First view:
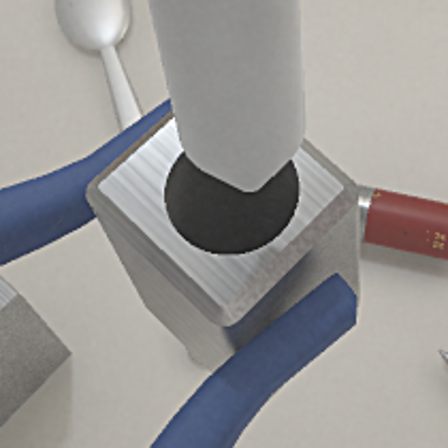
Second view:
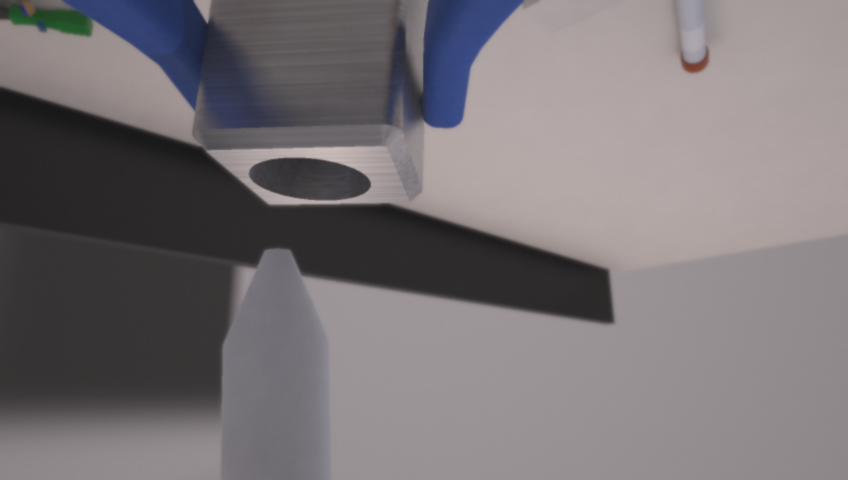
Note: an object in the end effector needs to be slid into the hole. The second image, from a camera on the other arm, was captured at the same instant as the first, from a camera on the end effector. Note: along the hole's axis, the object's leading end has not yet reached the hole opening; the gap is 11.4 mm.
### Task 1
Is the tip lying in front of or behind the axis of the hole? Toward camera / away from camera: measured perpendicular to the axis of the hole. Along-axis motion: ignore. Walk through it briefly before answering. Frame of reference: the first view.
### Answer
The first view: tip at x=249, y=178, hole at x=232, y=190
The second view: tip at x=277, y=250, hole at x=310, y=181
Let g be the gap along the axis, d the offset away from the first view's camera, and s the offset to the right in the first view
s ≈ 2.7 mm
In the first view it looks 0.9 mm out along the axis: 0.39 g + 0.92 d - 0.02 s = 0.9
In the second view it looks 11.3 mm out along the axis: 0.94 g + 0.08 d + 0.33 s = 11.3
Solving: g = 11.4 mm, d = -3.8 mm
Answer: in front
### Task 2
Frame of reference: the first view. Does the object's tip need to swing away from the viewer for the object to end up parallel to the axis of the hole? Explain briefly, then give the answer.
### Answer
If it were straight, the object would be seen about 23° from end-on
It's seen about 29° from end-on
Its tail end leans 29 - 23 = 6° away from the viewer, so its tip points toward the viewer
Answer: yes
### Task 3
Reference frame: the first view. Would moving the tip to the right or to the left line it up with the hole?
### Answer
left
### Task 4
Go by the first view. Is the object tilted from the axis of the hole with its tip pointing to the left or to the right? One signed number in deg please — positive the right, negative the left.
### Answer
-2
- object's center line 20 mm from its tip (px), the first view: x=238, y=99
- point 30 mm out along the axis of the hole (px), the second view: x=295, y=373
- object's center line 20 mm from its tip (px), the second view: x=277, y=382
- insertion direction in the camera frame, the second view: [0.03, -0.97, 0.26]
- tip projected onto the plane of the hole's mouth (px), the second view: x=284, y=182
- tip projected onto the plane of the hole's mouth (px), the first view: x=256, y=209
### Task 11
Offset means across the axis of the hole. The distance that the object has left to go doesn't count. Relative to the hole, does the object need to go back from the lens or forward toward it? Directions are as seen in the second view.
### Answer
Forward toward the lens, 1.9 mm.
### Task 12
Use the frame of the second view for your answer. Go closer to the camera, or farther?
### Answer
Closer.
